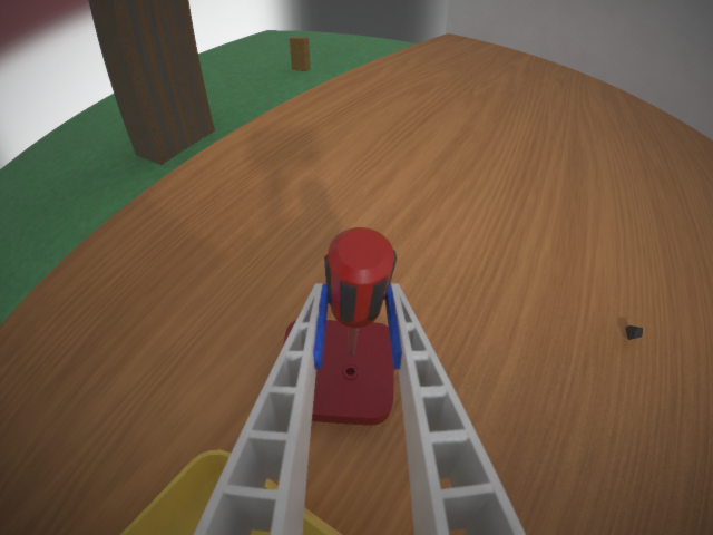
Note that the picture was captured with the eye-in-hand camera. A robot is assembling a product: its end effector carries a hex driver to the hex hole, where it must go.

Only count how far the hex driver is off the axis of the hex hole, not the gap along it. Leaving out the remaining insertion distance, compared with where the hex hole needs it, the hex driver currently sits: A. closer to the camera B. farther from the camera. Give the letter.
B

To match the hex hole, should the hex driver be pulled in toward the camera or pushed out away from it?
Pulled in
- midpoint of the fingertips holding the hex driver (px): [356, 292]
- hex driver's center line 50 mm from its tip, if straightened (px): [350, 301]
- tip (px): [350, 351]

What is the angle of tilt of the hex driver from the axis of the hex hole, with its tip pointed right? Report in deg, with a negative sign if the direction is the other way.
-2
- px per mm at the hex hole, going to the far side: 1.5

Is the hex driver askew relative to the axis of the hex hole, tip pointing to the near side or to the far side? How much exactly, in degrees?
far side, 11°

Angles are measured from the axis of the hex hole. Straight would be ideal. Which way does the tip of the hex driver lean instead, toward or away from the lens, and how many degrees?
Away from the lens, 11°
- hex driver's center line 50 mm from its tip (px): [354, 320]
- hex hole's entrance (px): [350, 371]
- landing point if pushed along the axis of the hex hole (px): [351, 364]

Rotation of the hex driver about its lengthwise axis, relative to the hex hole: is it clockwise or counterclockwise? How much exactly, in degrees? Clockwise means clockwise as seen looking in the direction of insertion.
Unclear from this view: probably between 25° clockwise and 10° counterclockwise. A closer look or another angle would help.
